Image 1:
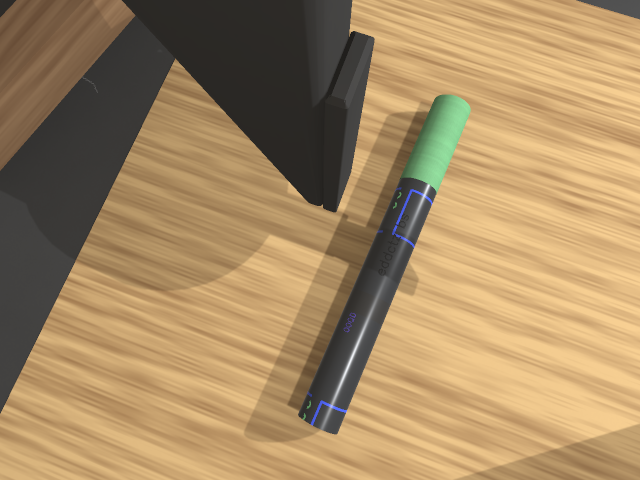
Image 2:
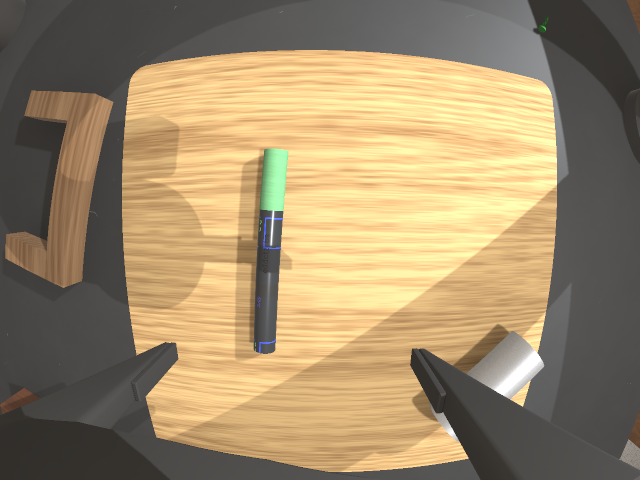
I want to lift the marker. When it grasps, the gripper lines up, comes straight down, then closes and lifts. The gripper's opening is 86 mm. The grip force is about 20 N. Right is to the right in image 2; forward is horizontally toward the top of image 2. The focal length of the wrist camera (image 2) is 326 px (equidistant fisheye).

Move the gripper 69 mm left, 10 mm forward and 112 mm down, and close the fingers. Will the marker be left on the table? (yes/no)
yes

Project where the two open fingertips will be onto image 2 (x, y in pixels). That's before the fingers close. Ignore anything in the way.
(154, 266) and (266, 269)

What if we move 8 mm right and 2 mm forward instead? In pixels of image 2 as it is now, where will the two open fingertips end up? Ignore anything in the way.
(196, 348) and (431, 351)

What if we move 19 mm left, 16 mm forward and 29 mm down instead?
(163, 288) and (353, 293)

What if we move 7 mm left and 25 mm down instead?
(185, 326) and (379, 331)

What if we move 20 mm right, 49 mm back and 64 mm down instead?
(264, 380) and (408, 379)

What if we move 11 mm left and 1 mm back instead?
(153, 349) and (380, 359)

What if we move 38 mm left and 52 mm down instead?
(153, 304) and (308, 312)

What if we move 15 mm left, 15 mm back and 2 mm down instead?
(153, 378) and (368, 391)

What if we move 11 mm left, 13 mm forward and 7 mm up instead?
(139, 323) and (388, 333)
